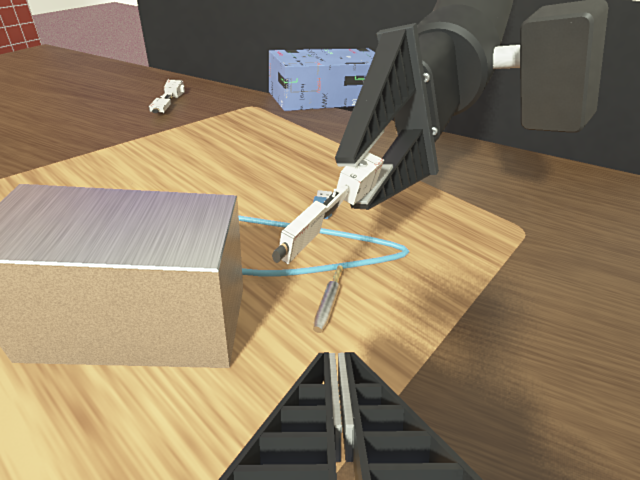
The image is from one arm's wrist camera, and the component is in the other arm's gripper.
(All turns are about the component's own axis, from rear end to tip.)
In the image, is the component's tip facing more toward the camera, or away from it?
toward
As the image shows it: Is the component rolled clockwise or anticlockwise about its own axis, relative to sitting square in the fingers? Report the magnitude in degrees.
27 degrees clockwise
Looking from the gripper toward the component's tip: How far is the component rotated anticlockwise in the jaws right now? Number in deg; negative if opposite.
27
